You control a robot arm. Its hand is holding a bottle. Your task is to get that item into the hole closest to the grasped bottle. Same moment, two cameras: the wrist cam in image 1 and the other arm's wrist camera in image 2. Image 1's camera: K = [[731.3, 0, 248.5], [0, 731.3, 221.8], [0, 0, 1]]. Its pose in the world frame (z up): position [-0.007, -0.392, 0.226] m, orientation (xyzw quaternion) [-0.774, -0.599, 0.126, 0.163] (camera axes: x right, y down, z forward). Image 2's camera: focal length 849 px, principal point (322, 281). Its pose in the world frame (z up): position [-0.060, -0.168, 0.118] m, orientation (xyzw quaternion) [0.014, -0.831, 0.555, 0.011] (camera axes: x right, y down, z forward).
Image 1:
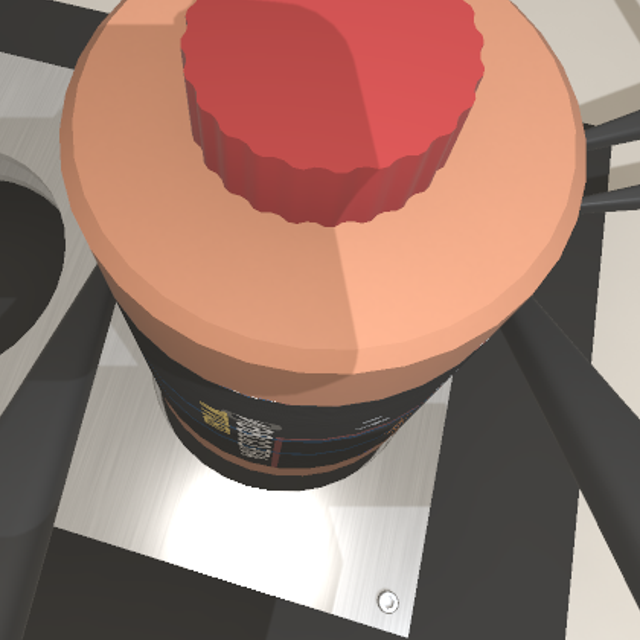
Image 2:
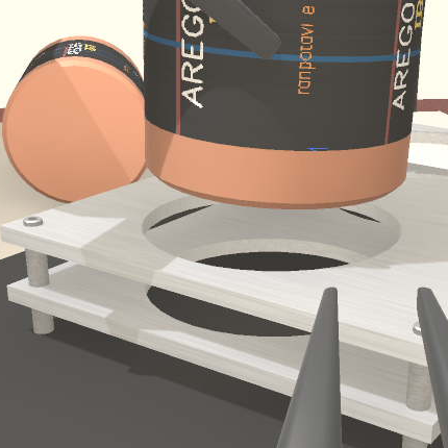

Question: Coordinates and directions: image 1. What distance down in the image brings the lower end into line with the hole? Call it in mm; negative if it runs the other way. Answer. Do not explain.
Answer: 1.1

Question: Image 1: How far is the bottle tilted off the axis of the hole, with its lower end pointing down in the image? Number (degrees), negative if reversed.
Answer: 2

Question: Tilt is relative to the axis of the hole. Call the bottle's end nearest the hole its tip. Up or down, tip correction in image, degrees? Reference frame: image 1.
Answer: Up 2°

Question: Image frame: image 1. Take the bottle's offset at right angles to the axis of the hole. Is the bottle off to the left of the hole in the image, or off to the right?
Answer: It's off to the right.

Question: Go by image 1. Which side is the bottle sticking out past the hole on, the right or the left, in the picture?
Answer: right

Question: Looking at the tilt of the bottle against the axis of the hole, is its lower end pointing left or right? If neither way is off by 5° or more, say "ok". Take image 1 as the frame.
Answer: ok

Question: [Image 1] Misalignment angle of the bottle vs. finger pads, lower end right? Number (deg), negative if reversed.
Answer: 0

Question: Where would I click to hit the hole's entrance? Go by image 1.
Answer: (283, 350)

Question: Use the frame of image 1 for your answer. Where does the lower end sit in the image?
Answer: (289, 331)

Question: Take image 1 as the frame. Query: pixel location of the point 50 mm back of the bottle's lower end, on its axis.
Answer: (302, 242)

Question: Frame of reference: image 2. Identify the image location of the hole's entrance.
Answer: (273, 223)

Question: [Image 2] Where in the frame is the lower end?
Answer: (276, 171)

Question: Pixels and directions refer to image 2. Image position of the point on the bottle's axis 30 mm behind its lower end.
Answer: (282, 46)

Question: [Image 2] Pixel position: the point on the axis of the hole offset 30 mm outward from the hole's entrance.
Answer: (274, 104)

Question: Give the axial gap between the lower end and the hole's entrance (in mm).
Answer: 13.8 mm

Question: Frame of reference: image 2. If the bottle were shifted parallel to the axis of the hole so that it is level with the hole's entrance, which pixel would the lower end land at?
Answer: (276, 224)

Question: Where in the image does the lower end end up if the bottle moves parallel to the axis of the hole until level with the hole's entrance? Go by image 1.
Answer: (286, 346)
